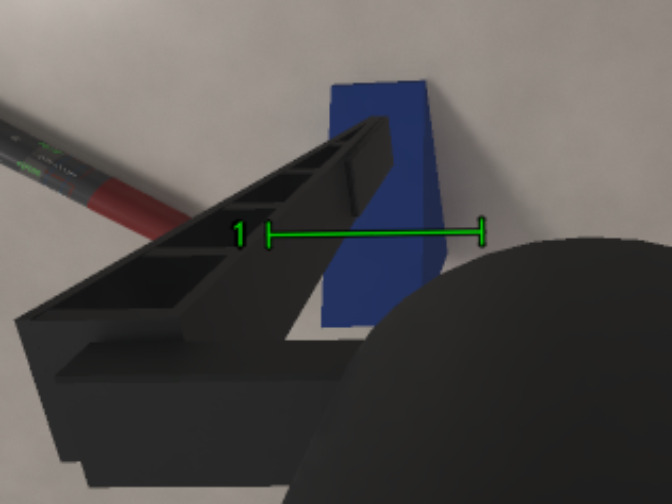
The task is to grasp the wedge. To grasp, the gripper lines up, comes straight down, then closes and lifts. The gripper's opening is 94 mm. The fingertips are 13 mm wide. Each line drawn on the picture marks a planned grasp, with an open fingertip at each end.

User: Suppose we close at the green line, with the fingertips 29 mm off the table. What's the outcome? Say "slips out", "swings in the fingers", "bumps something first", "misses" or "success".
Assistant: success
